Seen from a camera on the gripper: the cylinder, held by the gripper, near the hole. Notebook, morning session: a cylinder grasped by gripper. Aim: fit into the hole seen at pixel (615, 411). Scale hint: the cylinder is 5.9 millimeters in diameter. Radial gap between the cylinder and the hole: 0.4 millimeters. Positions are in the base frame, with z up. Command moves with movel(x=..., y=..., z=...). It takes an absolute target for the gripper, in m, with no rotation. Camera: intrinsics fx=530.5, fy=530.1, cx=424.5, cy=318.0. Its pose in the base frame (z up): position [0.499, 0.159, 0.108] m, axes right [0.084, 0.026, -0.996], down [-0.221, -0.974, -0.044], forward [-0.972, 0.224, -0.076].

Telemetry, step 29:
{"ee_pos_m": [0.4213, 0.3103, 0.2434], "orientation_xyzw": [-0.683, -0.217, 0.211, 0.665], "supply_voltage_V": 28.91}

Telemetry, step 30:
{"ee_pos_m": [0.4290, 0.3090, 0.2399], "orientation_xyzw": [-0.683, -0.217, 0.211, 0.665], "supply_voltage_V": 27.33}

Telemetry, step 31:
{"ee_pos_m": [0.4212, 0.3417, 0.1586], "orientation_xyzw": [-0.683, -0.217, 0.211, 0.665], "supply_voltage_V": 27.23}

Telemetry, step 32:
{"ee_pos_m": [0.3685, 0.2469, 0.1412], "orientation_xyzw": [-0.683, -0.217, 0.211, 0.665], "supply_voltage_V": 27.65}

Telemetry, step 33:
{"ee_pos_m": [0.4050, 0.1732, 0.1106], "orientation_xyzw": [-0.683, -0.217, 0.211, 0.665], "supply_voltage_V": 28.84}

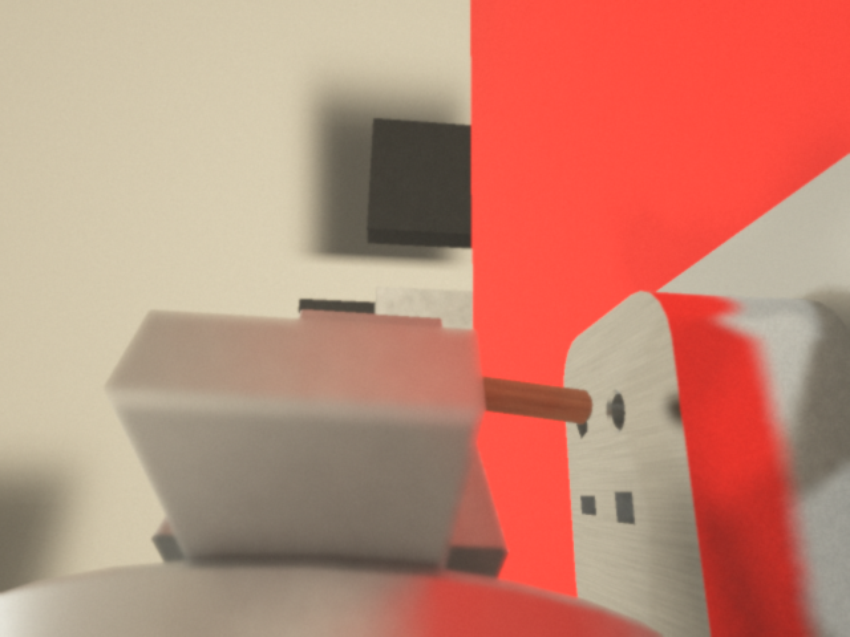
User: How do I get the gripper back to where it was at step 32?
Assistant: movel(x=0.3685, y=0.2469, z=0.1412)
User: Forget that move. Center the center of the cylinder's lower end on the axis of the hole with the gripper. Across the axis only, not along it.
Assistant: movel(x=0.3989, y=0.1731, z=0.1106)
